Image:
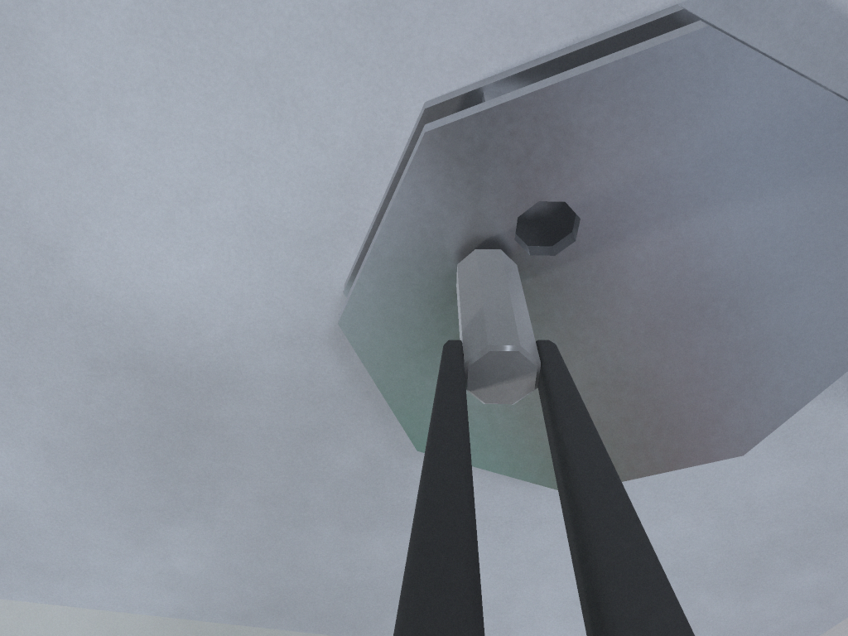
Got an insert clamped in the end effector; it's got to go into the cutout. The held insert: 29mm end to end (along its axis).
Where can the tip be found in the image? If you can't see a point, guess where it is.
[486, 274]

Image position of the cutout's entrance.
[547, 229]

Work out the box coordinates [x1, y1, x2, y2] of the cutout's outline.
[515, 201, 579, 255]

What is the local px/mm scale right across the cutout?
6.1

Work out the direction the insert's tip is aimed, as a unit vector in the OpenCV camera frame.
[0.01, -0.55, 0.83]

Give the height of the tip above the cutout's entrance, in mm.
2

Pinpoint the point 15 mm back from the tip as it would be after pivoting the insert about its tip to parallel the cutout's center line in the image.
[493, 329]

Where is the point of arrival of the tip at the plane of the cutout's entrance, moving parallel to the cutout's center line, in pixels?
[485, 267]

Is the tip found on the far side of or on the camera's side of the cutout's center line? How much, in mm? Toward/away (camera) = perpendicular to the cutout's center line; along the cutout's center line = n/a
5 mm to the far side

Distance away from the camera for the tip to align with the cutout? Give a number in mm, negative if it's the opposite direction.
-5

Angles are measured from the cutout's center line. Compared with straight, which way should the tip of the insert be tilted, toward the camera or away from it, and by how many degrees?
Toward the camera, 6°

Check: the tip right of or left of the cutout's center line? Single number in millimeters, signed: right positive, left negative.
-12

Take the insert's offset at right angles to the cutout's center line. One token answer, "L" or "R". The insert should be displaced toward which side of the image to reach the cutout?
R
